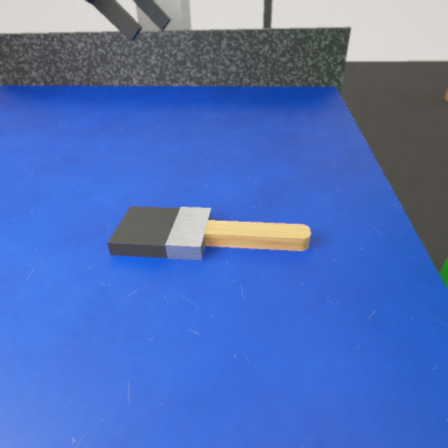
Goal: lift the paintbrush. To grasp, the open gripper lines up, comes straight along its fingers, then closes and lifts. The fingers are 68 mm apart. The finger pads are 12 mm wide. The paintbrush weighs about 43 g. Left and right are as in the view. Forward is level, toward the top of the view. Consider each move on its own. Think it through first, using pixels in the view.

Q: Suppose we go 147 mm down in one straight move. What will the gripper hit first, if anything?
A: Path of the gripper's tip: [153, 29] to [172, 178]
Height above the table: 137 mm to -10 mm
After 134 mm, a finger hits the table at [157, 186].
Answer: The table

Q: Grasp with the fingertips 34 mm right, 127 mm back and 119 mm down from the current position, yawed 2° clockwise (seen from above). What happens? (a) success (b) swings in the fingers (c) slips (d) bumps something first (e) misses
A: Open fingertips: [178, 249] and [203, 199]
Their height above the table: 18 mm
Way in: clear.
Between the pads: nothing. They close 1 mm short of it.
Answer: e

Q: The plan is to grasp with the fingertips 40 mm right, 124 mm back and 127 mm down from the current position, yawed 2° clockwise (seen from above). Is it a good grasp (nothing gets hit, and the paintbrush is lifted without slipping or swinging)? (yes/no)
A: Open fingertips: [187, 255] and [210, 205]
Their height above the table: 10 mm
Way in: clear.
The fingers overlap it by 10 mm from their tips.
Width at the pads: 52 mm
Once gripped, the pads press on it about 5° from head-on.
Weight: about 43 g
Center of mass: [194, 232]
The pads can hold that.
Answer: yes

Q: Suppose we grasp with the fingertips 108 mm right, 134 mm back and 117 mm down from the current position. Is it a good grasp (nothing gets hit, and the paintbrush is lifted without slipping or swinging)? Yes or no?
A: Open fingertips: [289, 252] and [290, 199]
Their height above the table: 20 mm
Way in: clear.
Between the pads: nothing. They close 6 mm short of it.
Answer: No

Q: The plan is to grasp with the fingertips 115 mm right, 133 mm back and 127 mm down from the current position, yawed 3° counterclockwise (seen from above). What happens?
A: Open fingertips: [299, 262] and [294, 209]
Their height above the table: 10 mm
Way in: clear.
The fingers overlap it by 9 mm from their tips.
Width at the pads: 17 mm
Once gripped, the pads press on it head-on.
Weight: about 43 g
Center of mass: [194, 232]
The pads can hold that.
Answer: It's held firmly, and lifts cleanly.
